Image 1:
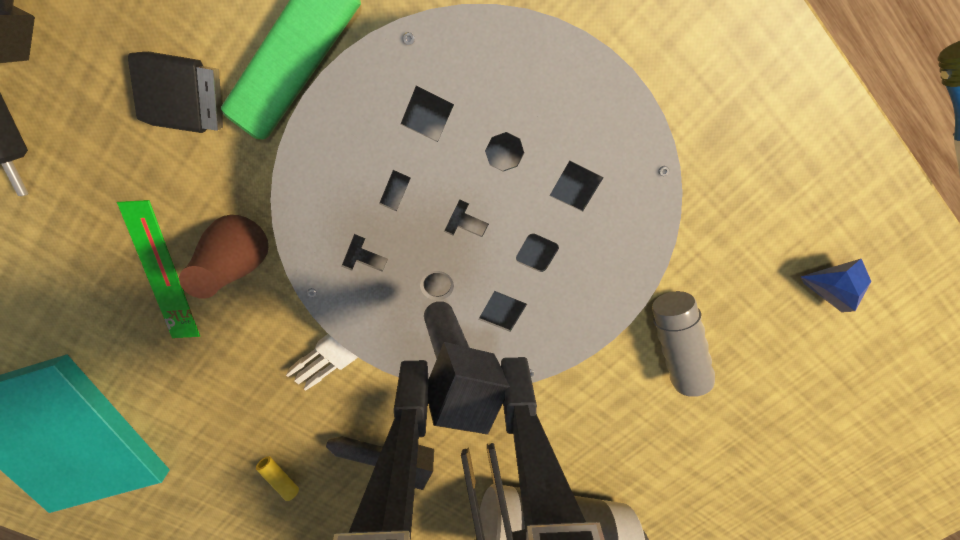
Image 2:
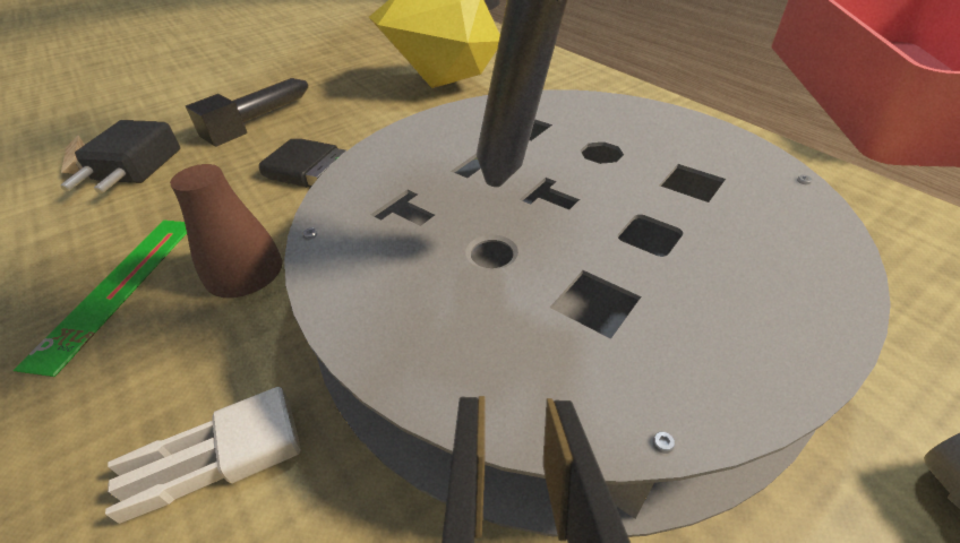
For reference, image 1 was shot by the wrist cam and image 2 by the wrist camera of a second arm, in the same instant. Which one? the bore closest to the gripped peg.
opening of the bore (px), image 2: [491, 251]

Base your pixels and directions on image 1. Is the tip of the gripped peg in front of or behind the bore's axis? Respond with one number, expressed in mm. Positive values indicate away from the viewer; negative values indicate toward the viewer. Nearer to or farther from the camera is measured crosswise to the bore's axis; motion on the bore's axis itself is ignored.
-3

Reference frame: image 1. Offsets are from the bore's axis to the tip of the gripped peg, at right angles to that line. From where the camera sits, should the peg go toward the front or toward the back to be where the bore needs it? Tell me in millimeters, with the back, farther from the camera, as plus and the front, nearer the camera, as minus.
+3 mm
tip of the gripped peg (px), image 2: [493, 182]
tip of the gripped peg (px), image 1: [435, 306]
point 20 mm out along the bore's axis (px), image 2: [490, 201]
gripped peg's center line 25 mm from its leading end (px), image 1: [445, 333]

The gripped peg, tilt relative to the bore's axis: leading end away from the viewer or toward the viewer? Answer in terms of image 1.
away

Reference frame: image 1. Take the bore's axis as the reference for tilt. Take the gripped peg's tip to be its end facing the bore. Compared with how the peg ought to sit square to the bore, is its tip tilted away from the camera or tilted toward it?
Away from the camera
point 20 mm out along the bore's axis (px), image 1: [435, 306]
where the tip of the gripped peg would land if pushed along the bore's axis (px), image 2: [494, 246]
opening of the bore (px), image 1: [437, 285]
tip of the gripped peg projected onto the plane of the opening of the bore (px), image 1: [437, 281]

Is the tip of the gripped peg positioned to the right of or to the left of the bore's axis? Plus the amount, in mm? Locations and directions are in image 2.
1 mm right
